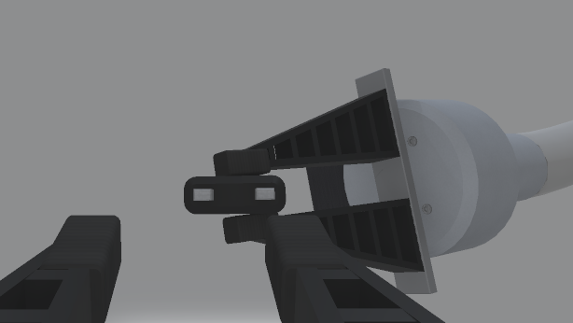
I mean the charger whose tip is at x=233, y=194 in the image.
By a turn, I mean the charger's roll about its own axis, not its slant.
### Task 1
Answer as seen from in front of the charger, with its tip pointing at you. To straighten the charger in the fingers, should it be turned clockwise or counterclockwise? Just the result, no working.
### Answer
Counterclockwise
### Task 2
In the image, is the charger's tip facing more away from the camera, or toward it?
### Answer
Toward
